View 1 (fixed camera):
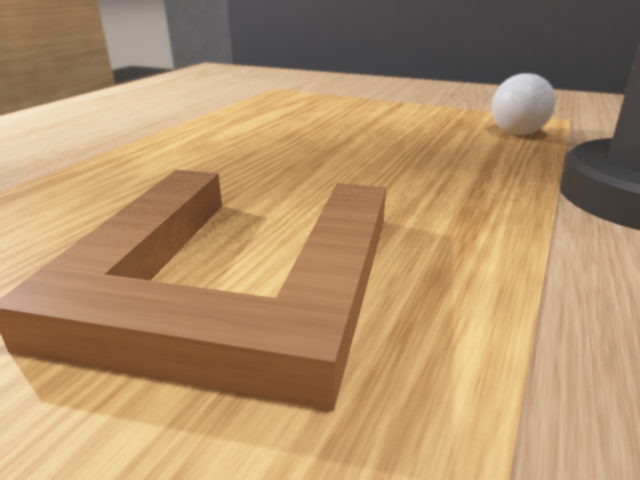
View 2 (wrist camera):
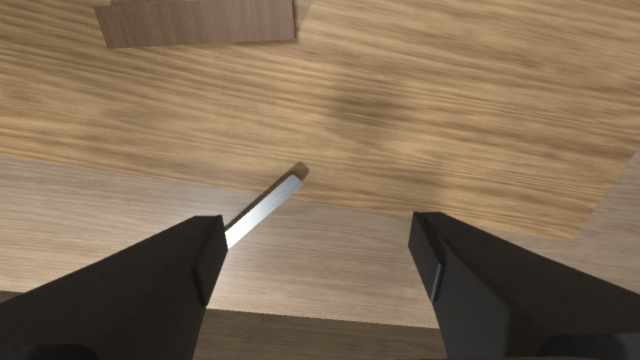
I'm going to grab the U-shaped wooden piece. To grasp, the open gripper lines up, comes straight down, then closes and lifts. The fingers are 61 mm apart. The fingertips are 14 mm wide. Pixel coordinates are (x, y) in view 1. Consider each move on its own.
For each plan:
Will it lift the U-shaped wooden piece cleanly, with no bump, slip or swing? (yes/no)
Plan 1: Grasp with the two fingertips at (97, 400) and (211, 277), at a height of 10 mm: yes
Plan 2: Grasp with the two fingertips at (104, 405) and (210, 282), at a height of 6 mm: yes
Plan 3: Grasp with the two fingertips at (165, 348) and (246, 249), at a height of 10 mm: no
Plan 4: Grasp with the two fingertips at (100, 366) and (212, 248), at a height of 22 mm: no
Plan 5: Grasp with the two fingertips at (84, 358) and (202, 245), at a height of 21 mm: no
